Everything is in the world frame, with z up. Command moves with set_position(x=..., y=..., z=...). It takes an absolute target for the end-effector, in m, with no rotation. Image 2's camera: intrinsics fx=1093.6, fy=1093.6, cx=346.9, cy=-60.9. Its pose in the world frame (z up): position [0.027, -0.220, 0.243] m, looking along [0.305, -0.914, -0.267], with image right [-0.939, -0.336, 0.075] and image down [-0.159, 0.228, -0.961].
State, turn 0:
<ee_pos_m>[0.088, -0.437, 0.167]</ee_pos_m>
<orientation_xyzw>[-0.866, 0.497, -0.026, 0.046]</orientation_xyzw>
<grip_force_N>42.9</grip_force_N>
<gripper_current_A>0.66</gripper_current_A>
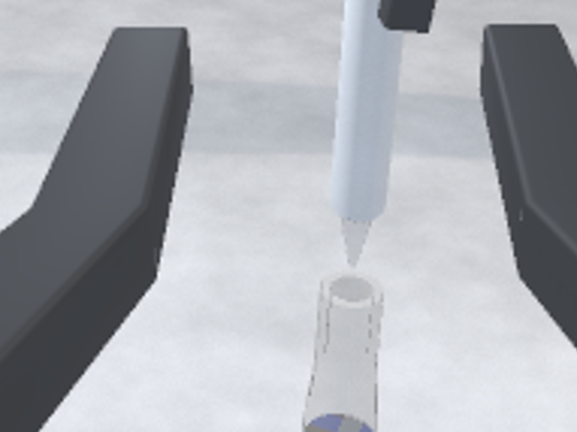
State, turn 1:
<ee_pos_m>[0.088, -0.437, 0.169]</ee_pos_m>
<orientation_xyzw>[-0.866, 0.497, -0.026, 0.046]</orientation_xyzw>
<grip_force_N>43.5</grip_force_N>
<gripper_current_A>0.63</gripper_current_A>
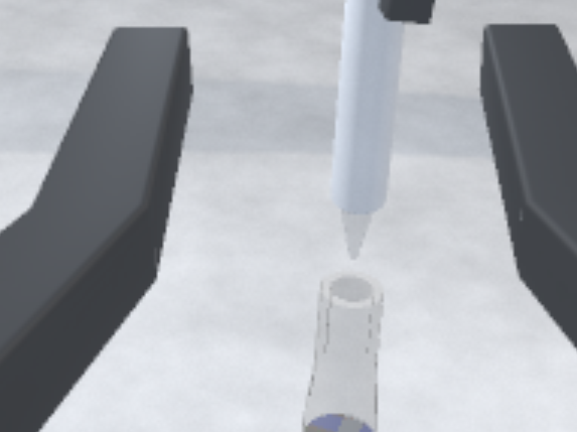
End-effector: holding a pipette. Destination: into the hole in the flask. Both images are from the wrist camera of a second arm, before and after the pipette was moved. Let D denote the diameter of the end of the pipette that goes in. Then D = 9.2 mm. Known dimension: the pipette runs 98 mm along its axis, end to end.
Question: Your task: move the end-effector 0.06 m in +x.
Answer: set_position(x=0.148, y=-0.437, z=0.169)

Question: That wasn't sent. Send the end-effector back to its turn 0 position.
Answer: set_position(x=0.088, y=-0.437, z=0.167)

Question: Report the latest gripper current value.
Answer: 0.63 A
